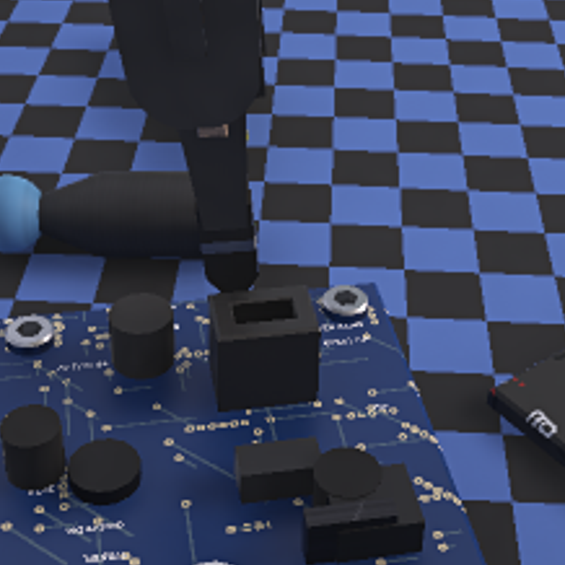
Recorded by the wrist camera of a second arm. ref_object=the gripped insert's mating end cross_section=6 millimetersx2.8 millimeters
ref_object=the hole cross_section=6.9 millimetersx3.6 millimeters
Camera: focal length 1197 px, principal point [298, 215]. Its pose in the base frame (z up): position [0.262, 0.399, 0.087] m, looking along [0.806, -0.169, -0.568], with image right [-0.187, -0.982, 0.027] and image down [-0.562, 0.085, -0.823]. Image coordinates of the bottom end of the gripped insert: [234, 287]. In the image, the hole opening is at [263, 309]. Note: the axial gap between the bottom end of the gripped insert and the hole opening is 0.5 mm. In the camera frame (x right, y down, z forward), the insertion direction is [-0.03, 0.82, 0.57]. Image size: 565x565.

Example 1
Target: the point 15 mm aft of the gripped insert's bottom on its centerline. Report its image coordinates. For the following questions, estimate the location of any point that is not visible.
[221, 184]
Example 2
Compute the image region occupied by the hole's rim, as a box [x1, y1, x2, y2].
[231, 297, 296, 323]
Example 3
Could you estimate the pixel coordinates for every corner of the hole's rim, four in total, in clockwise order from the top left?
[231, 303], [290, 297], [296, 316], [235, 323]
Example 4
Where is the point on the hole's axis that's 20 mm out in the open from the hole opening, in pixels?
[265, 161]
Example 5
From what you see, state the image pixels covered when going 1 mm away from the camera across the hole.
5.6
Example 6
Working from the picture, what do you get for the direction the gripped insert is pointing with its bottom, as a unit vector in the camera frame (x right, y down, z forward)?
[0.06, 0.78, 0.62]
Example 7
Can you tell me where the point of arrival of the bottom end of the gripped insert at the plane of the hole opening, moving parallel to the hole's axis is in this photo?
[234, 291]
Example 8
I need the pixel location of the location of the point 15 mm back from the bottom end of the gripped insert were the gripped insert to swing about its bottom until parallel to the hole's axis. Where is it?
[234, 179]
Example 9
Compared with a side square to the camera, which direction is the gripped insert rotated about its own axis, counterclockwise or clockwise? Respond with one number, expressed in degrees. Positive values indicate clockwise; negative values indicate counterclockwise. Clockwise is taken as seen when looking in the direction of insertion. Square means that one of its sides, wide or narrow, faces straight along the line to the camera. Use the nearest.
5
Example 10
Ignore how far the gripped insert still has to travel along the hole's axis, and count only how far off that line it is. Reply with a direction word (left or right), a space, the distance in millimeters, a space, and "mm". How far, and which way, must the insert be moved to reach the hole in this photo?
right 3 mm
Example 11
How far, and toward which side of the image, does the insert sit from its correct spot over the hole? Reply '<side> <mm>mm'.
left 3mm
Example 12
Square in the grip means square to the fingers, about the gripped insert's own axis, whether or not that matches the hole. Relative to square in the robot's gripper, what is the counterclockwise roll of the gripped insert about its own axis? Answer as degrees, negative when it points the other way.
1
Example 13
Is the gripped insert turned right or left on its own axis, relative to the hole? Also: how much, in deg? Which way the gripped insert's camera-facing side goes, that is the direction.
Left, 8°
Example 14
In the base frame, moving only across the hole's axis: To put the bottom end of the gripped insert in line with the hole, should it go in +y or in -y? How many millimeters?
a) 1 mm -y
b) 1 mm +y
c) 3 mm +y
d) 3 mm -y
d
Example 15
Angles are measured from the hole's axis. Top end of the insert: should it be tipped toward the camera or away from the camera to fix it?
away
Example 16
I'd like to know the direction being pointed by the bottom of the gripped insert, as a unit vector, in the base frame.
[0.05, -0.10, -0.99]
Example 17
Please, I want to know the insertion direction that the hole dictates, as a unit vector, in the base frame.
[0.00, 0.00, -1.00]
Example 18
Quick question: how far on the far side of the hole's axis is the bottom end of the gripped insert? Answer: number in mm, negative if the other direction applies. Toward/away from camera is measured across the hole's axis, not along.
3
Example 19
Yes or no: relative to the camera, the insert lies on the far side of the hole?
Yes
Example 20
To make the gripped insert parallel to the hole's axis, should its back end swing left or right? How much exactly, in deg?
Right, 5°
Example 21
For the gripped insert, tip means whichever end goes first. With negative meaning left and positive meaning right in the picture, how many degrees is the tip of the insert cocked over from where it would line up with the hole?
5°
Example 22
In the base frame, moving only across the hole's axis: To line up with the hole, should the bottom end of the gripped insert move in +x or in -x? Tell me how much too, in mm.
-x, 4 mm
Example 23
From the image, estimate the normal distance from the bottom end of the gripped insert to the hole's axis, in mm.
5 mm
